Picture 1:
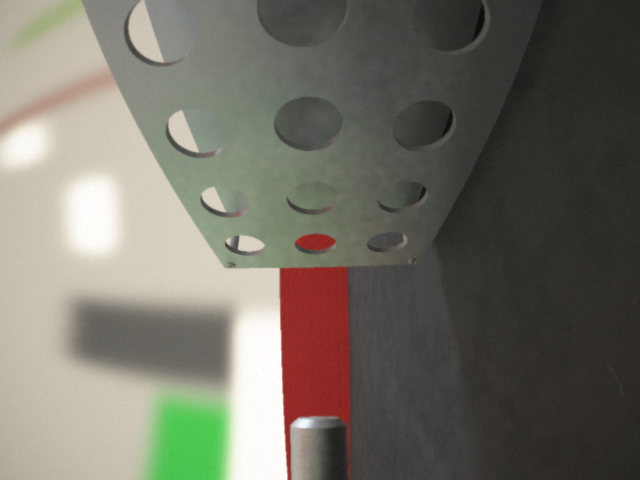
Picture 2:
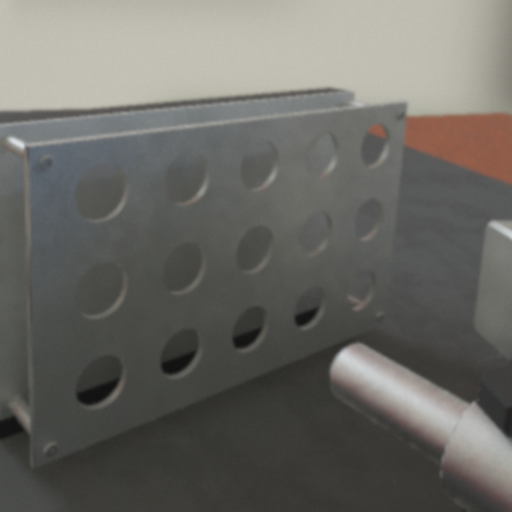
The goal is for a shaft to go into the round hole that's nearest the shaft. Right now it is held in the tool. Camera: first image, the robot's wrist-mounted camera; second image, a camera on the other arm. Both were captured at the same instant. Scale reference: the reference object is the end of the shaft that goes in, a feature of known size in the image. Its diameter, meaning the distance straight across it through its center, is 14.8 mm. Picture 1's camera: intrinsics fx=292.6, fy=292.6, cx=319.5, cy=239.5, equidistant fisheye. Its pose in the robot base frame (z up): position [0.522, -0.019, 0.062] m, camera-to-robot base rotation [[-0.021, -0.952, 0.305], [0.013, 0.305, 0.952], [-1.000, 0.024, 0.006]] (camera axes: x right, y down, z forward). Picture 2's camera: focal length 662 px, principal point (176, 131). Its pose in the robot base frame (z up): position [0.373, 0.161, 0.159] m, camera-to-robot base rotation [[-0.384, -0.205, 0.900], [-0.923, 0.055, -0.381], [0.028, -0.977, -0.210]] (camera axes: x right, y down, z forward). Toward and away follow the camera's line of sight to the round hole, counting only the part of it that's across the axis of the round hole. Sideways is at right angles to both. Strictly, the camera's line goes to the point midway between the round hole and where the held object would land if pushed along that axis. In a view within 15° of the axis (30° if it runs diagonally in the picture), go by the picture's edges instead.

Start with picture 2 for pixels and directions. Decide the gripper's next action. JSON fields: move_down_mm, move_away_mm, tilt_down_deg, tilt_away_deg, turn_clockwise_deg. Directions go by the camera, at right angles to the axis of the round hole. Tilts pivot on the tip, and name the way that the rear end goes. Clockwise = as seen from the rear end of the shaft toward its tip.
{"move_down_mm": -0.7, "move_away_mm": -0.5, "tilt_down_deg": 0, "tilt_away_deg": 0, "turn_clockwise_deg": 0}
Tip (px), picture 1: (318, 417)
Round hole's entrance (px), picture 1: (313, 199)
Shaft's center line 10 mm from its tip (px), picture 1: (319, 453)
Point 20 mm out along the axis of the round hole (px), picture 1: (313, 249)
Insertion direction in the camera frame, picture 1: [-0.02, -0.86, 0.51]
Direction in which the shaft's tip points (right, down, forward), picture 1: [-0.02, -0.86, 0.50]
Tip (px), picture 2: (344, 367)
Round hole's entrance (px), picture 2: (184, 268)
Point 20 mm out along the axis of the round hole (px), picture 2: (221, 290)
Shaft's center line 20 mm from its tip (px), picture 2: (409, 407)
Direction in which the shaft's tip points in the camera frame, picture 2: [-0.57, -0.19, 0.80]
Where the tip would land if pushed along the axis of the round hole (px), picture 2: (184, 270)
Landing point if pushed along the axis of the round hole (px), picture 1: (315, 199)
